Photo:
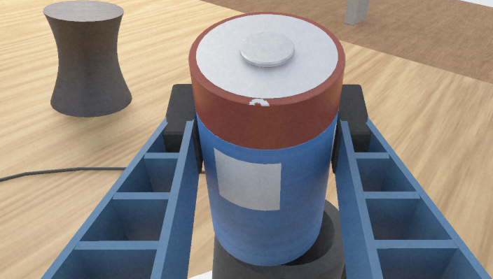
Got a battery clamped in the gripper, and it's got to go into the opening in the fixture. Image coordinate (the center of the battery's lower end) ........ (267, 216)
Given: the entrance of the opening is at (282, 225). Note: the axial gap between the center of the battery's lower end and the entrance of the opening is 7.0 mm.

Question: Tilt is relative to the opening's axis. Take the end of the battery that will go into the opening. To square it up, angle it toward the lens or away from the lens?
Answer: Toward the lens

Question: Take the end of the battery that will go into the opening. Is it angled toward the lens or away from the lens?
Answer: Away from the lens

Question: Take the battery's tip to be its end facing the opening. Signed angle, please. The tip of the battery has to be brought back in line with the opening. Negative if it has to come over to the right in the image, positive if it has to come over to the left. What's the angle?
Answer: 4°

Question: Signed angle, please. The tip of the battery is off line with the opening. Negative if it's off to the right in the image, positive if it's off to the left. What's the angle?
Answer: -4°

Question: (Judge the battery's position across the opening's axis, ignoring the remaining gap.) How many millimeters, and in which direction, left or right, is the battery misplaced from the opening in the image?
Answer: 5 mm, left

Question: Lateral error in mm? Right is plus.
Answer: -5 mm

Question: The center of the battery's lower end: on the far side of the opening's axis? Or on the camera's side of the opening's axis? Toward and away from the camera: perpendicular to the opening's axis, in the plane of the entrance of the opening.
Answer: Camera's side

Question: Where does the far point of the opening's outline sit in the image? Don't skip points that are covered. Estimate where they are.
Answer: (286, 192)

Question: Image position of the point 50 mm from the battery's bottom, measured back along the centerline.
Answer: (267, 91)

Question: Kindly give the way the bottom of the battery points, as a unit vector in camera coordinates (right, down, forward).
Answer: [-0.01, 0.73, 0.69]

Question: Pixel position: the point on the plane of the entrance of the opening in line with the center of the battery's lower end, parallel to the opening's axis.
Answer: (264, 233)

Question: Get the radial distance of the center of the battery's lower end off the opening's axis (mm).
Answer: 7 mm
